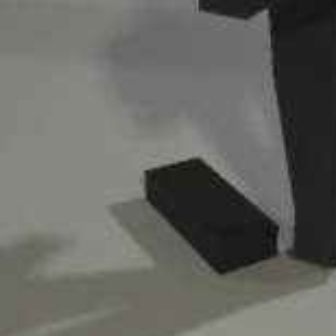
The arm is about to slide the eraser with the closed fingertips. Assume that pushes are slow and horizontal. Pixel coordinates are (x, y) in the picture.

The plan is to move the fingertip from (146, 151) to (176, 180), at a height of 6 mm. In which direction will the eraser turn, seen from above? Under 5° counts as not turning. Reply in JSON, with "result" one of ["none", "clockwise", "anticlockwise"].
{"result": "none"}
